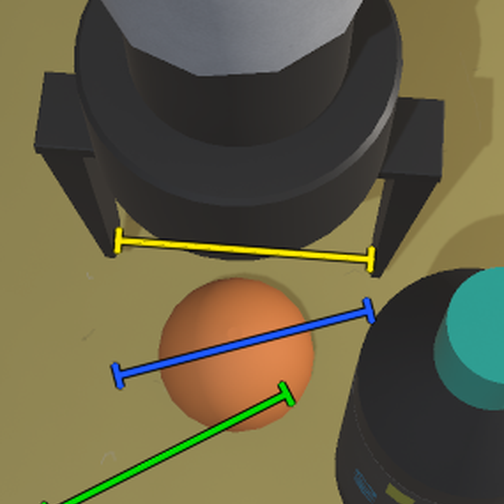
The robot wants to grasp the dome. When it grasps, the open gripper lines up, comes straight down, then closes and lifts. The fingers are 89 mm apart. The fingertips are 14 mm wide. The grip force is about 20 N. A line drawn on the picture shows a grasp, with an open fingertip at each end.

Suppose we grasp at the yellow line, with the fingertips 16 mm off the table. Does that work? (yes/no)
no
